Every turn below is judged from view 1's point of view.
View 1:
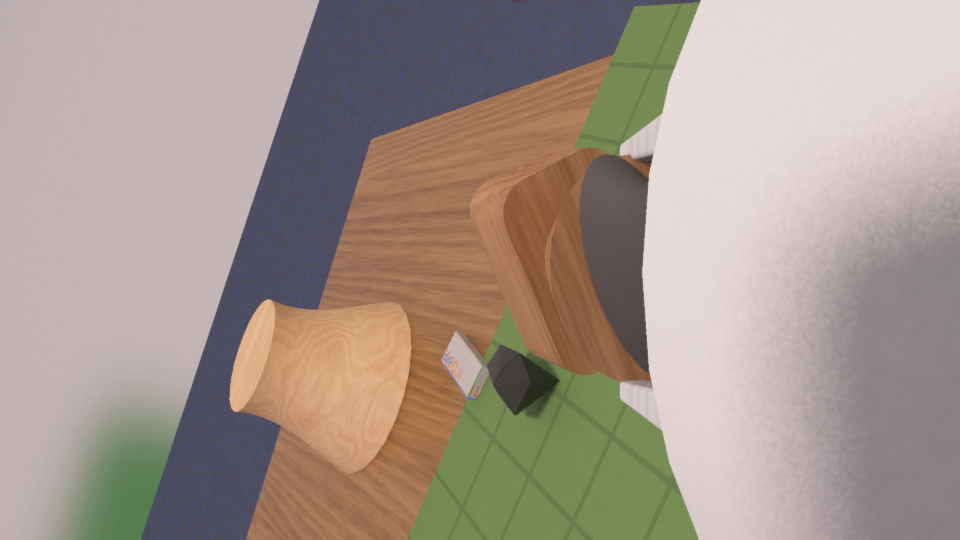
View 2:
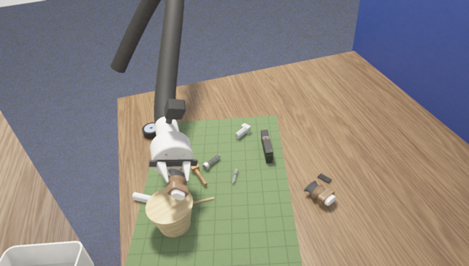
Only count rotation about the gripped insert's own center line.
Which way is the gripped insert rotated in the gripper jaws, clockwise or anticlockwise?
Anticlockwise
